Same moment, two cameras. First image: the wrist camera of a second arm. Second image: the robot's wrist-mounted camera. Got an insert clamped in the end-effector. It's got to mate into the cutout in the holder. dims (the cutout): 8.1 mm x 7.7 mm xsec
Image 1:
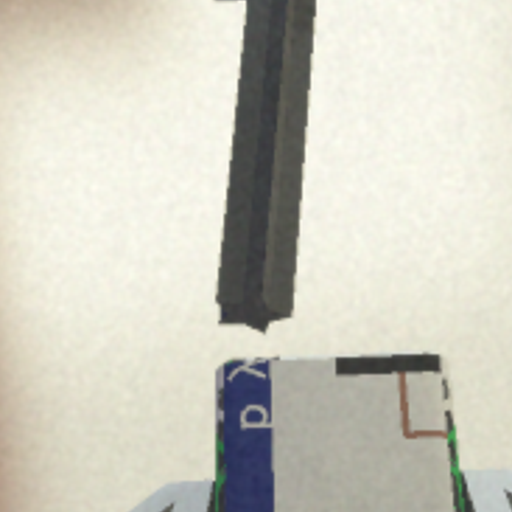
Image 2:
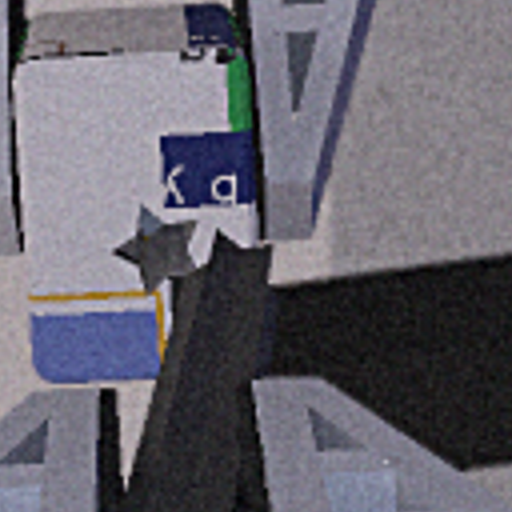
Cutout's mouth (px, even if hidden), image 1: [318, 434]
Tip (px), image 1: [250, 315]
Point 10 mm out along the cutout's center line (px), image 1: [313, 336]
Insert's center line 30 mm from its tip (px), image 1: [273, 60]
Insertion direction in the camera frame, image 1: [0.01, 0.83, -0.55]
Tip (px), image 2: [235, 274]
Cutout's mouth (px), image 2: [159, 250]
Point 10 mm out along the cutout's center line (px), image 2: [161, 284]
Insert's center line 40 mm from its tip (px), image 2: [198, 452]
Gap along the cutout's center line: 12.1 mm
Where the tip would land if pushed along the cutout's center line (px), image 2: [229, 233]
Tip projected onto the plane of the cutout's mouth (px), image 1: [253, 432]

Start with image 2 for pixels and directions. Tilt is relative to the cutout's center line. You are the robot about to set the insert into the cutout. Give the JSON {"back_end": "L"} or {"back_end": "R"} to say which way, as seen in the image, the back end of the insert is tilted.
{"back_end": "L"}

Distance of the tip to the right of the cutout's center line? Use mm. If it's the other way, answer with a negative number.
5.9

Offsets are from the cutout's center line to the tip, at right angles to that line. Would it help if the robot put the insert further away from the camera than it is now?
Yes

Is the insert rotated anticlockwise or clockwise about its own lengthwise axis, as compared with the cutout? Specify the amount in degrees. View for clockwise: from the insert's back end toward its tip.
Anticlockwise, 0.9°

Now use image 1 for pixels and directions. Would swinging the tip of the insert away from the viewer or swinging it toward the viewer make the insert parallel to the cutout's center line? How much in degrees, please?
Toward, 0.5°
